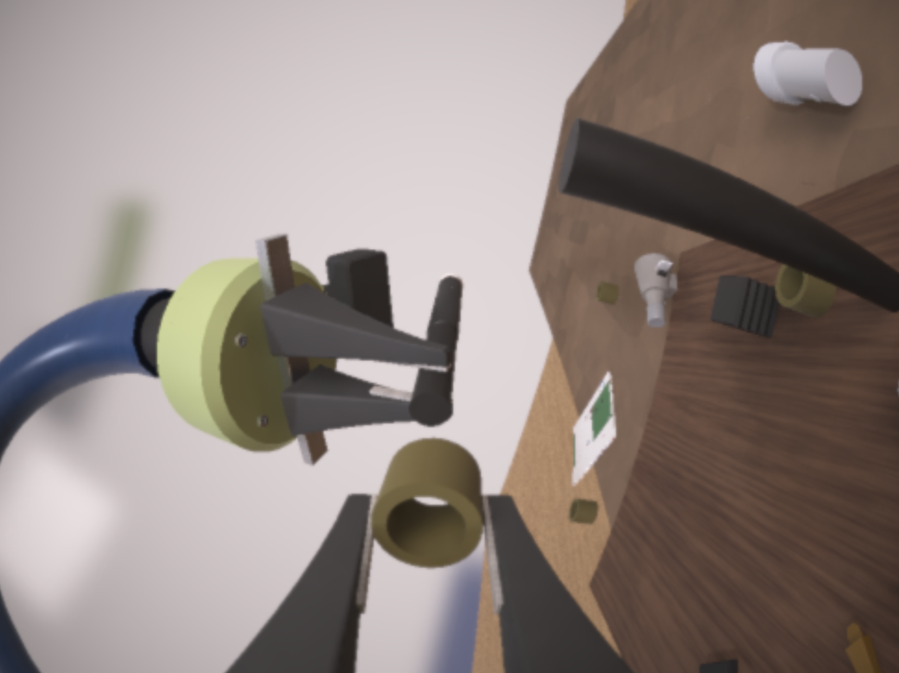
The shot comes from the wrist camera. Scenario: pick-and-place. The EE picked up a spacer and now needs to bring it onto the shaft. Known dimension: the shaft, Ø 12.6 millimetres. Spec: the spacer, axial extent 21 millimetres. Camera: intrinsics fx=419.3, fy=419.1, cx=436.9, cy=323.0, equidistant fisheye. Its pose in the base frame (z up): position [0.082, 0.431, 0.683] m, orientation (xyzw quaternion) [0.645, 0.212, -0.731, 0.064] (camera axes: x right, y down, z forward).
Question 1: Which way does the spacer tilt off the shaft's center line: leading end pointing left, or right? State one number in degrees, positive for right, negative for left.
1
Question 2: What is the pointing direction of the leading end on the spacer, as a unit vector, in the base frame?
[-0.98, -0.20, 0.04]
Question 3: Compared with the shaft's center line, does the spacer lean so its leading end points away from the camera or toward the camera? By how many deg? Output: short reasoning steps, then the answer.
If it were straight, the spacer would be seen about 44° from end-on
It's seen about 32° from end-on
Its tail end leans 44 - 32 = 12° toward the camera, so its leading end points away from the camera
Final answer: Away, 12°
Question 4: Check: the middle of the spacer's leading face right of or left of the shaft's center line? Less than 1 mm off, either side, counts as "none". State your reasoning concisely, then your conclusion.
Leading end at (434, 478), shaft at (429, 410)
Gap along the axis ≈ 25.4 mm
Pushed straight on, it lands at (441, 420)
Its miss has a component of 13.1 px right
Scale that way ≈ 3.31 px/mm
Offset = 13.1 / 3.31 = 4.0 mm
Final answer: Right
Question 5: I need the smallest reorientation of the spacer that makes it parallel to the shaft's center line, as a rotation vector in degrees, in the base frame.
[-1, 2, -11]
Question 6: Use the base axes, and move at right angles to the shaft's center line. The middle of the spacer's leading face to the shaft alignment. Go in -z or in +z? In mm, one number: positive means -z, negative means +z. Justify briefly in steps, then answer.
Move right ≈ -3.9 mm, along [-0.08, 0.06, -0.99]
Move away from the camera ≈ -3.4 mm, along [-0.01, -1.00, -0.06]
z: -3.9 × -0.99 + -3.4 × -0.06 = 4.1 mm
Final answer: -4.1
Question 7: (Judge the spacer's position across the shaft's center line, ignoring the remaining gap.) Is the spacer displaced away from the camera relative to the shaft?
Yes
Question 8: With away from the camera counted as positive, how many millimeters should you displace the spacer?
-3.4 mm
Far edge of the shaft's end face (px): (427, 426)
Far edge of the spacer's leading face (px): (428, 514)
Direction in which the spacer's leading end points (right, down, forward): [0.08, -0.19, 0.98]
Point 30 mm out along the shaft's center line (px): (418, 479)
